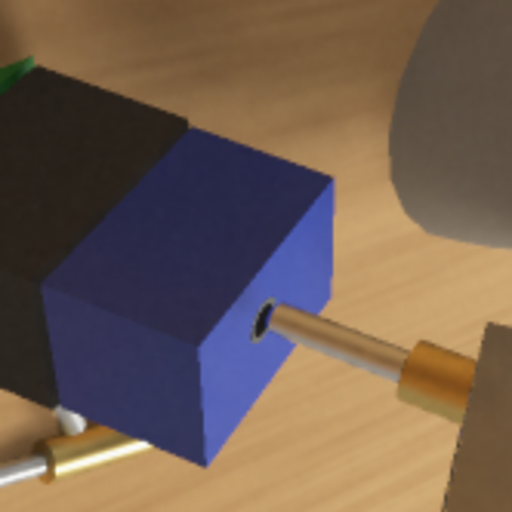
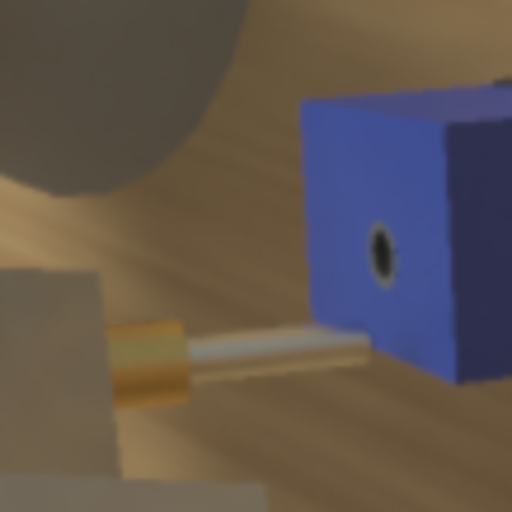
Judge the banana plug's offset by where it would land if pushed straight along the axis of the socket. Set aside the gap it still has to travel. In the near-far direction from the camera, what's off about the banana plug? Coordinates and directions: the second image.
It's too near the camera.
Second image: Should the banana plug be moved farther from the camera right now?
Yes
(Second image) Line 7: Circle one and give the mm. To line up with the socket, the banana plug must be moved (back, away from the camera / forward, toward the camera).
Back, away from the camera, 2.8 mm
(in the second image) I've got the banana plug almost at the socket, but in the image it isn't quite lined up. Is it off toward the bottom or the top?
bottom
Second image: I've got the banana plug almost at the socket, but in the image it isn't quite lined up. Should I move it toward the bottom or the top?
top
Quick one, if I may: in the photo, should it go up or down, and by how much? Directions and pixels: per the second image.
Up, 7.6 mm
